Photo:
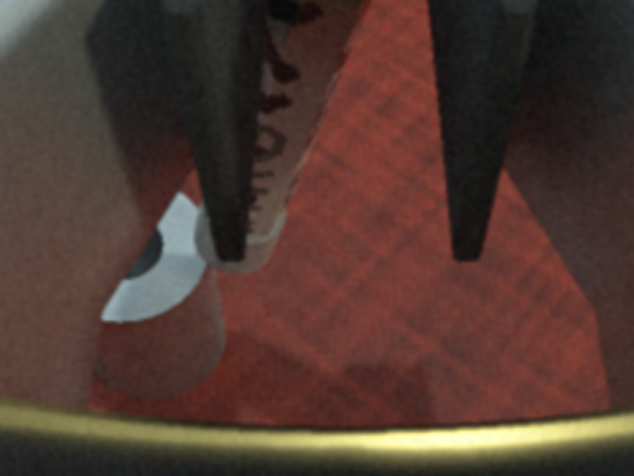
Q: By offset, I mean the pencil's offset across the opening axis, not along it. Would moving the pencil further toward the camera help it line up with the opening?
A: No
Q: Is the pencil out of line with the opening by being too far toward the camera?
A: Yes
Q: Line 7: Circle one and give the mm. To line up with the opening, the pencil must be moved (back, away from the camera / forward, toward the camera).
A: Back, away from the camera, 5 mm
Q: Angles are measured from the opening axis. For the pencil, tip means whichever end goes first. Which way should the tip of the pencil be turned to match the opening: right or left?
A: Right
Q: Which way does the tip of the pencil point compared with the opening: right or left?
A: Left
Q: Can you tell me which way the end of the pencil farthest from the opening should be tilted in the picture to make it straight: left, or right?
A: Left
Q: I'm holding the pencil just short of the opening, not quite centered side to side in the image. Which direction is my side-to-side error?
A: Rightward.
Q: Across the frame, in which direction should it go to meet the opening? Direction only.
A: left
